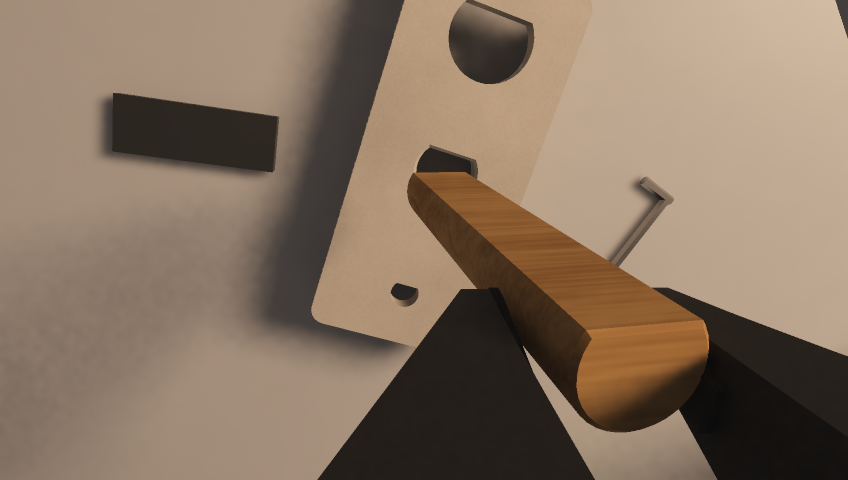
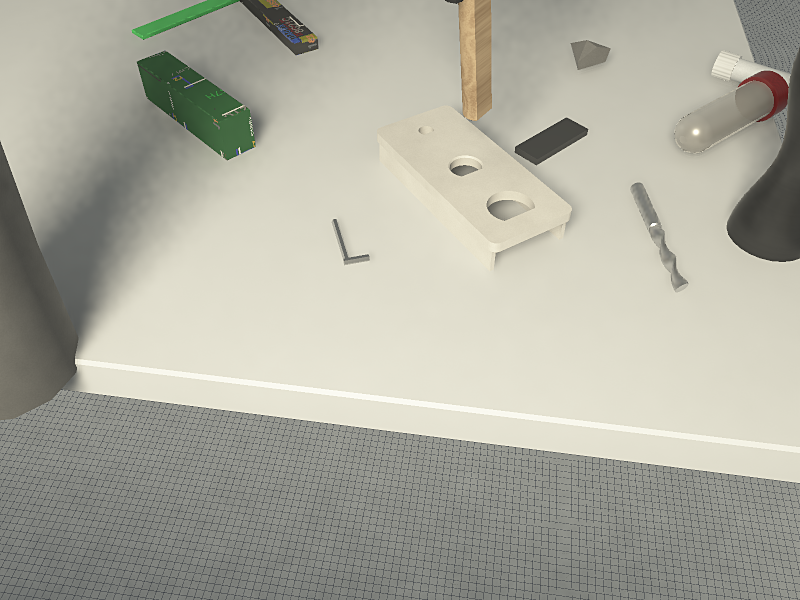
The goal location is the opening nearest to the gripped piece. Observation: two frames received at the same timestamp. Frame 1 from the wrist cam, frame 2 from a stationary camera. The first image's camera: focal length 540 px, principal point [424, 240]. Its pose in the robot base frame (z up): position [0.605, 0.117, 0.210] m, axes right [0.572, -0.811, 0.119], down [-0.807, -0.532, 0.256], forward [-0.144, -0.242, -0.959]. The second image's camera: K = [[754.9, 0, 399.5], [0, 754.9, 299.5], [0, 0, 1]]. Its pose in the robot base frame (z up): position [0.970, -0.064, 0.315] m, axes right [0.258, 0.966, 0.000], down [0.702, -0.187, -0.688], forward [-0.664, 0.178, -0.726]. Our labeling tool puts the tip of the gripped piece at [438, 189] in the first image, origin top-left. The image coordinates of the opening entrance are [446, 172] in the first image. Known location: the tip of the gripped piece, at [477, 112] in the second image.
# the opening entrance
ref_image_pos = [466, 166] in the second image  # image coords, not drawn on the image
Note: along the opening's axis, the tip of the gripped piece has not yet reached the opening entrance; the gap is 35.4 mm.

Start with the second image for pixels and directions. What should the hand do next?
Tilt the gripped piece's tail end 5° right and 3° away from the camera, pivoting on its tip. Twist it 18° clockwise, as seen from its tail end. Move the gripped piece 4.4 mm left and 6.6 mm toward the camera. Then guide it straight in.
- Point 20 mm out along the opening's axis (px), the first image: [456, 181]
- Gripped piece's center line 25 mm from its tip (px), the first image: [462, 211]
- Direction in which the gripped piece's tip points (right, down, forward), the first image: [-0.22, -0.29, 0.93]
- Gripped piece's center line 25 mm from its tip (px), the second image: [476, 76]
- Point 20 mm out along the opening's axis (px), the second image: [468, 139]
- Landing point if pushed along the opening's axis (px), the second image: [473, 160]
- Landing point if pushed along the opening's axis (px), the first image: [423, 172]
